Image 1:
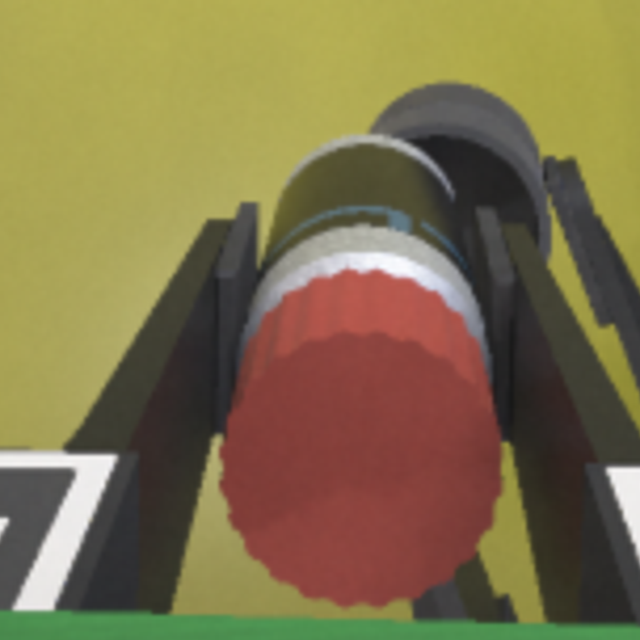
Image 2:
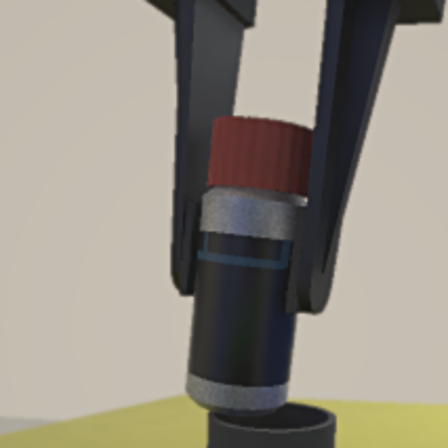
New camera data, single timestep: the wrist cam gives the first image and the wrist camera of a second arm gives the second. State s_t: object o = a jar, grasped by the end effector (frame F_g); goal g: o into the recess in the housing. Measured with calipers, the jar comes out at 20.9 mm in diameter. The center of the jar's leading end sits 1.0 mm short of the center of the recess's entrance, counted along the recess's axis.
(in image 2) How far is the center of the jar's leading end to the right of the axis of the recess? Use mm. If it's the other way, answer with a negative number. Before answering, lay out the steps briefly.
Leading end at (235, 403), recess at (271, 414)
Gap along the axis ≈ 1.0 mm
Pushed straight in, it lands at (235, 408)
Its miss has a component of 36.7 px left
Scale that way ≈ 4.99 px/mm
Offset = 36.7 / 4.99 = 7.4 mm
=> -7.4
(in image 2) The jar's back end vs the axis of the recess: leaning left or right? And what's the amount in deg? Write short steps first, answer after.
Leading end at (235, 403)
50 mm back along its center line: (262, 151)
If it were straight, that would be at (241, 152)
The difference has a component of 21.6 px right
At about 5.16 px/mm, that's 21.6 / 5.16 = 4.2 mm
Its back end leans asin(4.2 / 50) = 5° that way, so its leading end points left
=> 5 degrees right
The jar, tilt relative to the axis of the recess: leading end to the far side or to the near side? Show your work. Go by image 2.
If it were straight, the jar would be seen about 77° from end-on
It's seen about 74° from end-on
Its back end leans 77 - 74 = 3° to the near side, so its leading end points to the far side
=> far side
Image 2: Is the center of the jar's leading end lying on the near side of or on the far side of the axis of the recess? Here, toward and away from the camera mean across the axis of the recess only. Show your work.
Image 2: leading end at (235, 403), recess at (271, 414)
Image 1: leading end at (366, 219), recess at (441, 232)
Let g be the gap along the axis, d the offset away from image 2's camera, and s the offset to the right in image 2
s ≈ -7.3 mm
In image 2 it looks 2.1 mm out along the axis: 0.97 g + 0.24 d + 0.01 s = 2.1
In image 1 it looks 0.0 mm out along the axis: 0.3 g - 0.82 d - 0.49 s = 0.0
Solving: g = 1.1 mm, d = 4.8 mm
=> far side
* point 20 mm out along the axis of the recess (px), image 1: (432, 293)
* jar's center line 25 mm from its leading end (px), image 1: (364, 303)
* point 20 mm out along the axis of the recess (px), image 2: (274, 313)
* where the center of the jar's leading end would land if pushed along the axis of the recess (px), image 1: (367, 216)
